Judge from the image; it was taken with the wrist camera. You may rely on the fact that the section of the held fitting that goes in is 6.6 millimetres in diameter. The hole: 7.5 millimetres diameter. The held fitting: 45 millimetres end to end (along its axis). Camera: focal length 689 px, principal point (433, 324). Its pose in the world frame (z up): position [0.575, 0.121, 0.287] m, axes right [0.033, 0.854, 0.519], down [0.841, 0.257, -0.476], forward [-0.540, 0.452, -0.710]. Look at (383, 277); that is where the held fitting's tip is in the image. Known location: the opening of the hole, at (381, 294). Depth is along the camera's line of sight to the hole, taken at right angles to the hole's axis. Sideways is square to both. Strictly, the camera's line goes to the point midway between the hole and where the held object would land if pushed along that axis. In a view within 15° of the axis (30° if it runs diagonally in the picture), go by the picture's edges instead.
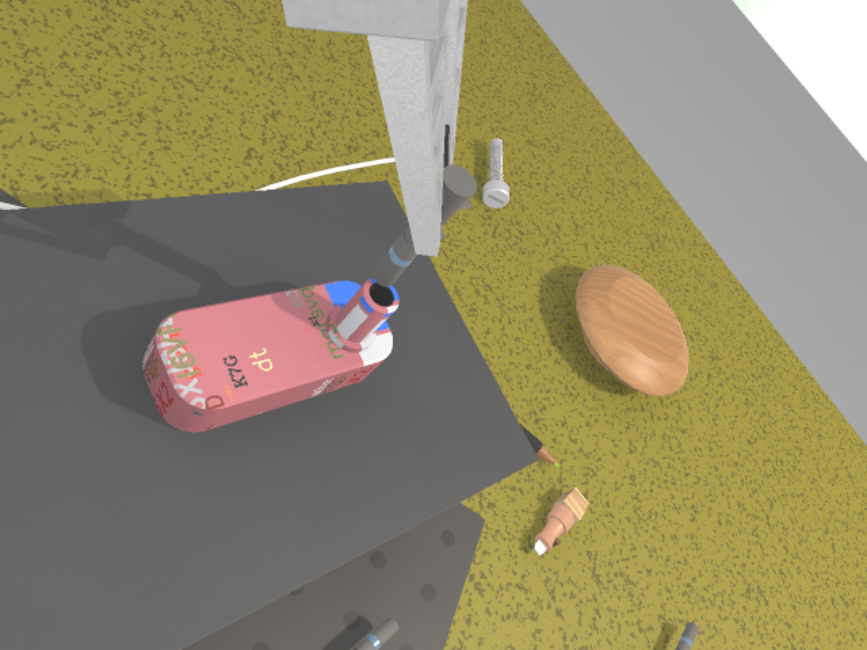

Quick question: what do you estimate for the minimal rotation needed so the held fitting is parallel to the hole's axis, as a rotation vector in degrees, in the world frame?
[-4, -3, 0]

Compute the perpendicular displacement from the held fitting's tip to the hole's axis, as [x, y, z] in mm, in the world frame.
[4.8, 0.4, 0.0]

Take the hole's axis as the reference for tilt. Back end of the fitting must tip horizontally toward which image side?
Right

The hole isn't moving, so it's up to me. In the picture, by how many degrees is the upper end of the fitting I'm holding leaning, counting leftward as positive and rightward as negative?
2°

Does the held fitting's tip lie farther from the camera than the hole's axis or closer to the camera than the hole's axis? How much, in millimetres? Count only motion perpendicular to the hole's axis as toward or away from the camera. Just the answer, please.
4 mm farther

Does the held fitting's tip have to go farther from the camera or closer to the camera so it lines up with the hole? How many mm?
4 mm closer

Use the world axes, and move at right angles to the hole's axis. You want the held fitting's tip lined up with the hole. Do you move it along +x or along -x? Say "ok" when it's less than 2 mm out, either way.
+x

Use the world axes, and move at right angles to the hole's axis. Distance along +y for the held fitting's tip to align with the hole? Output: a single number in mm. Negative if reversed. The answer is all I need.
0

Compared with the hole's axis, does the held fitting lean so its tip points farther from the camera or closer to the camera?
farther

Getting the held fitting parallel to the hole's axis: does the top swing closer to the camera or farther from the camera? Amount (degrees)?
5° farther
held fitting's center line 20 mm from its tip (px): (414, 238)
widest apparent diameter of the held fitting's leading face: 23 px
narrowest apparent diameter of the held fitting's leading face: 18 px
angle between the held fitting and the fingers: 27°
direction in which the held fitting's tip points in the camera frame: [-0.45, 0.45, 0.77]
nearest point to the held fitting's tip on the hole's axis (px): (384, 291)
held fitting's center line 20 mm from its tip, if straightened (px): (419, 237)
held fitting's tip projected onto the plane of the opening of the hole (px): (380, 280)
